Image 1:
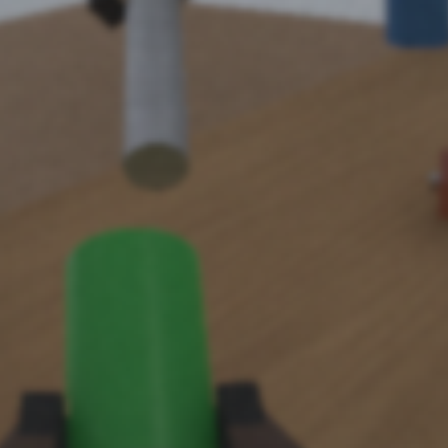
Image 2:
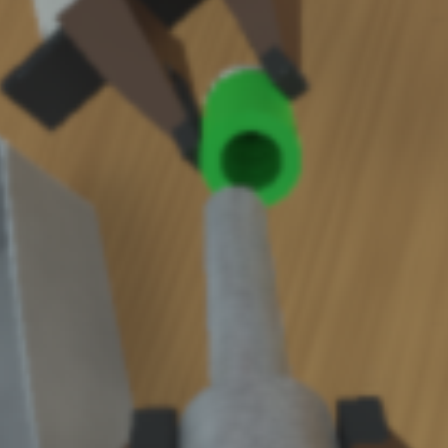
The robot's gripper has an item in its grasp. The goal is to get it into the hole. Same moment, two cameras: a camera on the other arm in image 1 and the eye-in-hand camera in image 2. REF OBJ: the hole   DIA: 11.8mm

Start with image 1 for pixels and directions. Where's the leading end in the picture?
(156, 167)

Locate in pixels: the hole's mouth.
(133, 267)

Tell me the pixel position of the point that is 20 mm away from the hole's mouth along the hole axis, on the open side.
(128, 161)

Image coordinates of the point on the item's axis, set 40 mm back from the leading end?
(154, 20)

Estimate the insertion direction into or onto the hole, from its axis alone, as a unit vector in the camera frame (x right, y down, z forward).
[0.09, 0.72, -0.68]

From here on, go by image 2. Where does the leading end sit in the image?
(234, 214)

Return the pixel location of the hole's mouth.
(251, 161)

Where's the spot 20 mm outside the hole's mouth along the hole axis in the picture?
(253, 200)

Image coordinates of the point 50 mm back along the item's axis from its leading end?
(253, 404)

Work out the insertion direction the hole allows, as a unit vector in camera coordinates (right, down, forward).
[-0.10, -0.27, 0.96]

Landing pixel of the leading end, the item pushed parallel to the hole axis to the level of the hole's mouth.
(234, 176)

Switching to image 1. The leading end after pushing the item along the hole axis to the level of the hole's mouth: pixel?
(163, 267)

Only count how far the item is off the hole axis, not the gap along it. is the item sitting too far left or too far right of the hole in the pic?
too far right

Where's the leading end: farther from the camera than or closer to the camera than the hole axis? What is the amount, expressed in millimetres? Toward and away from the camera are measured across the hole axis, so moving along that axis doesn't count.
Farther, 0.2 mm

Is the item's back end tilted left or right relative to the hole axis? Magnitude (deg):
Right, 2 degrees

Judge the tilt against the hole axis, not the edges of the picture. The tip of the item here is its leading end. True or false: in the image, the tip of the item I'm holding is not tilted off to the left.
False

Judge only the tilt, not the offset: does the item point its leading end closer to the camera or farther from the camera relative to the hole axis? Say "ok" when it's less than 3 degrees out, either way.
Closer

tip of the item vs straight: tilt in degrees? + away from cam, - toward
-6°

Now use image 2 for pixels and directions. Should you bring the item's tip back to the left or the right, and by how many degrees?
The right, 2°

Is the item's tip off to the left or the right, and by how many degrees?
The left, 2°
